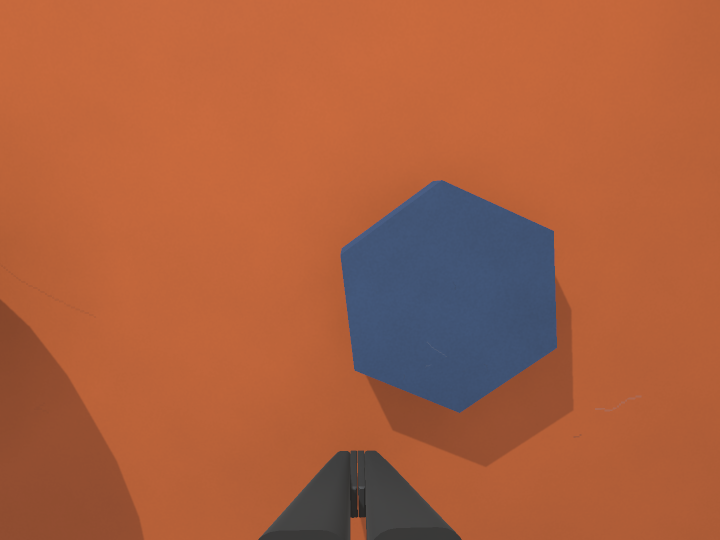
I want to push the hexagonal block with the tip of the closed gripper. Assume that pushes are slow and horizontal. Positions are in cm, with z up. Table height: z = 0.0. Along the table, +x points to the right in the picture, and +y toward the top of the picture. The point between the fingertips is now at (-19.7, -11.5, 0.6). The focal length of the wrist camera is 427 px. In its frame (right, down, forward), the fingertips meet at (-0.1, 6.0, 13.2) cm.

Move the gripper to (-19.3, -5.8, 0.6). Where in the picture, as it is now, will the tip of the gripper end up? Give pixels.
(371, 286)

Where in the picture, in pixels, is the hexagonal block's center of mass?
(446, 296)

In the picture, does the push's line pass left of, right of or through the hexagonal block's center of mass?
Left of it

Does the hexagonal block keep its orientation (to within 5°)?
No.
